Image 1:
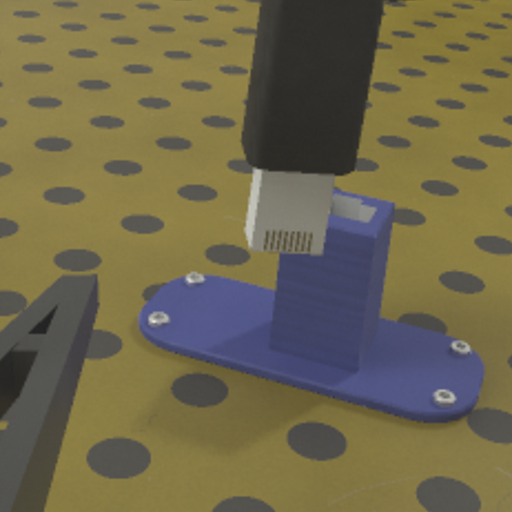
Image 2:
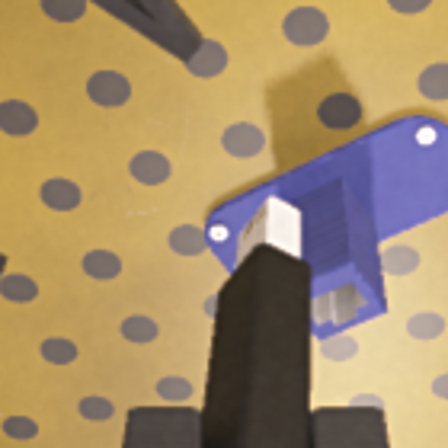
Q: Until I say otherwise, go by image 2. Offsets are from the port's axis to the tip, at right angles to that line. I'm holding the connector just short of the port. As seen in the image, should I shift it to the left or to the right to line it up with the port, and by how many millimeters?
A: To the right, 13 mm
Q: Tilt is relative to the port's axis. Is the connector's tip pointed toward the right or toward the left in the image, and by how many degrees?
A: Toward the right, 3°
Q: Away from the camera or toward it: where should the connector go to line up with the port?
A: Away from it
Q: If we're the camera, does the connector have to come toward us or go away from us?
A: away from us
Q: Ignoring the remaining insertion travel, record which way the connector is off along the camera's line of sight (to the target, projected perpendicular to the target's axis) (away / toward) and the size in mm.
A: Toward, 28 mm
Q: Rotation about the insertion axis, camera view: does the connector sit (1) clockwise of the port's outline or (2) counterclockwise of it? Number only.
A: 2
